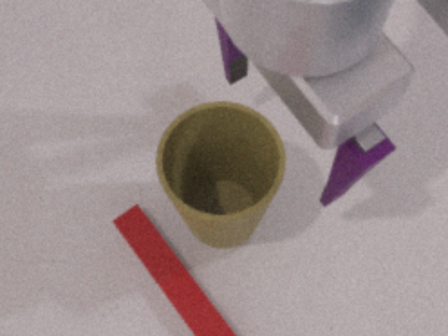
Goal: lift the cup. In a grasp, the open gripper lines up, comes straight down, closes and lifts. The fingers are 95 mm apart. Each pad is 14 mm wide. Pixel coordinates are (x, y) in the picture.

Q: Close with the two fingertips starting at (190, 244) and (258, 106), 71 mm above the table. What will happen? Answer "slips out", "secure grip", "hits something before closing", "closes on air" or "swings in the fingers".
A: secure grip
